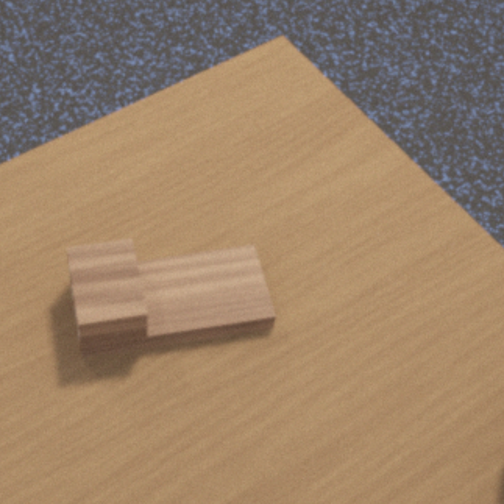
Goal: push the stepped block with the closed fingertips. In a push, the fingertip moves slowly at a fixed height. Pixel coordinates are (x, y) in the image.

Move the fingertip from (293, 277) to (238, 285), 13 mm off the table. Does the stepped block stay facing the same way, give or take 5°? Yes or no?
Yes

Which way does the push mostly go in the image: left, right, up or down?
left
